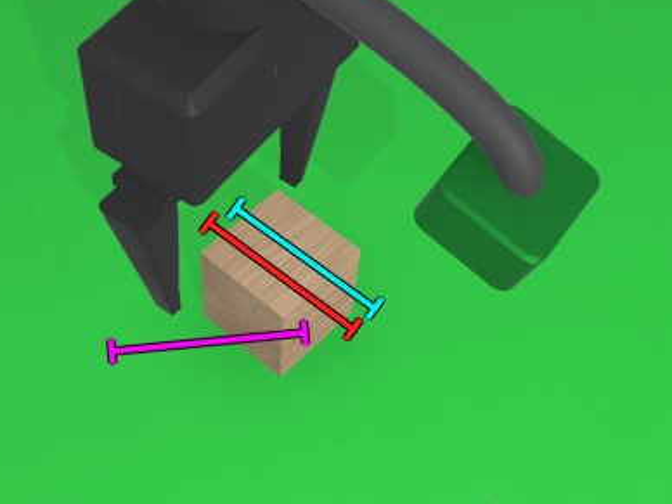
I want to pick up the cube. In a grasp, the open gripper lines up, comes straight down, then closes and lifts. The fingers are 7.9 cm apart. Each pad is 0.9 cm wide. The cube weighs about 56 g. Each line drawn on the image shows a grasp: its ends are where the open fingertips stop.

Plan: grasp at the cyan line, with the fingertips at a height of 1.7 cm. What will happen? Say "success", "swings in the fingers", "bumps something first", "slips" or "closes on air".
success
